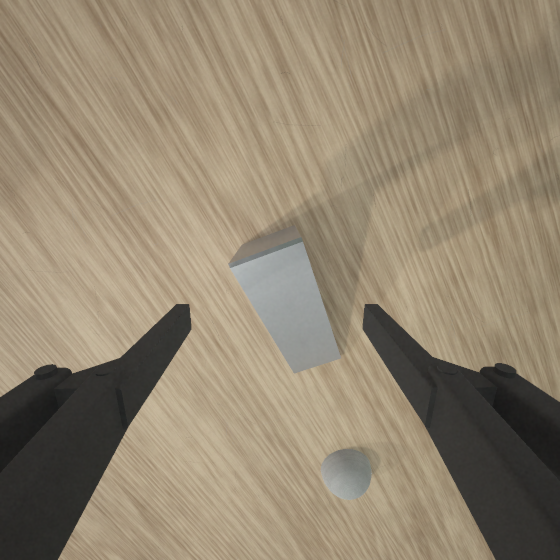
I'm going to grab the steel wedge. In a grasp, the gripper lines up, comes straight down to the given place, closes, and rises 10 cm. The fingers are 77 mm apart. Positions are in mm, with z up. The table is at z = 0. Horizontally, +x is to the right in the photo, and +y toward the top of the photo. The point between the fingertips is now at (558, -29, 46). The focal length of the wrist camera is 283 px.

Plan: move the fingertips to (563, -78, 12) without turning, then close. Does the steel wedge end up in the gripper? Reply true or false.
false

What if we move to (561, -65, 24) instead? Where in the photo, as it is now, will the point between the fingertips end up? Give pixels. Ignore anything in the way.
(282, 360)

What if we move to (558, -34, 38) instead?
(277, 318)

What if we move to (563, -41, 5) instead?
(285, 306)
